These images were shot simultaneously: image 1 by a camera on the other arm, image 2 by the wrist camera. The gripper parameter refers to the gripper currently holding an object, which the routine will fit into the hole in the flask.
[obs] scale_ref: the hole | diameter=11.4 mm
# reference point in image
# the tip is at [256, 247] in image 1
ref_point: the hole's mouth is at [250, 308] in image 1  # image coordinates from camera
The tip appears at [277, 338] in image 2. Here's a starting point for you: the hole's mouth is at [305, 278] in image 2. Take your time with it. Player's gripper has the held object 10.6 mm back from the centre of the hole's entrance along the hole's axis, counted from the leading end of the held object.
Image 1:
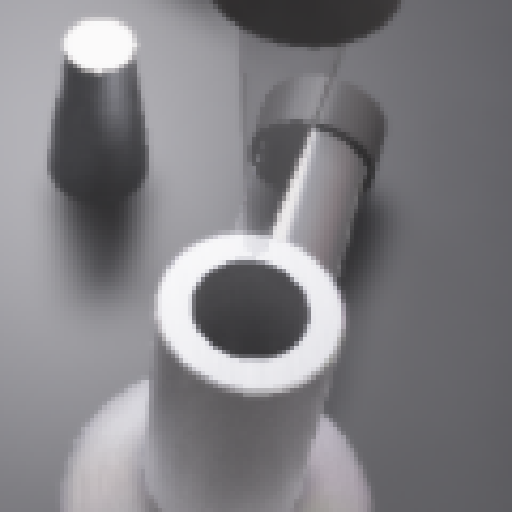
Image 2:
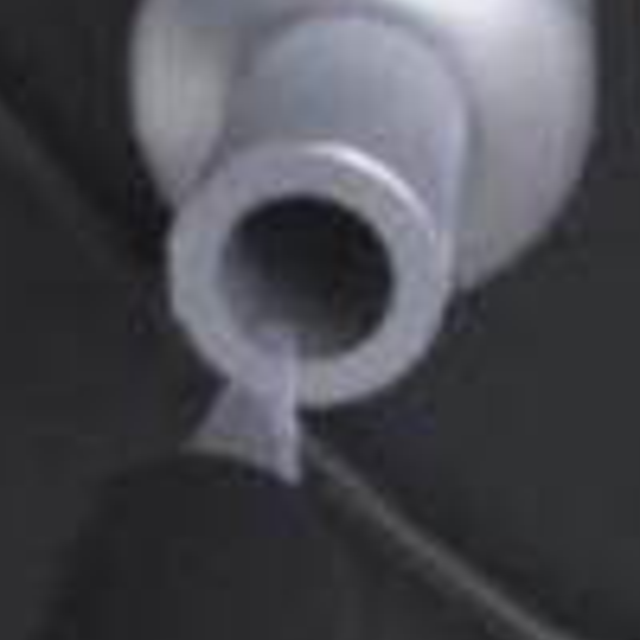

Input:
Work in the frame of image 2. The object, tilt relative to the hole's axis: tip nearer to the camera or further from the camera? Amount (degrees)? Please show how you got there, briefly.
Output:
Tip at [277, 338]
30 mm back along its center line: [214, 560]
If it were straight, that would be at [212, 560]
The difference has a component of 0.8 px nearer to the camera
At about 18.08 px/mm, that's 0.8 / 18.08 = 0.0 mm
Its back end leans asin(0.0 / 30) = 0° that way
So: 0 degrees
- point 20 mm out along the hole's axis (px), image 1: [272, 177]
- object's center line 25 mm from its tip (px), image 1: [290, 50]
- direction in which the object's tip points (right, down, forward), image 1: [0.02, 0.63, 0.77]
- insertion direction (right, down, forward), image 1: [0.02, 0.63, 0.78]
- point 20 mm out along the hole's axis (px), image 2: [270, 400]
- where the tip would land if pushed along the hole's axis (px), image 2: [295, 277]
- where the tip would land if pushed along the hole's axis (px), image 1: [245, 312]

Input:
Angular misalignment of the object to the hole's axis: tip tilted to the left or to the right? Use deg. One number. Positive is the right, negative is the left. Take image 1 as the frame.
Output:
0

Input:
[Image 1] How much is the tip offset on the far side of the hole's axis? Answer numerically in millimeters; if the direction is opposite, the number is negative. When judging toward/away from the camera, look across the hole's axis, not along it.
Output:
-0.6

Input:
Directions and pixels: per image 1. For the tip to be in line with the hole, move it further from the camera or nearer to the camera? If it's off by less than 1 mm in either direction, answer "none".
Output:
none
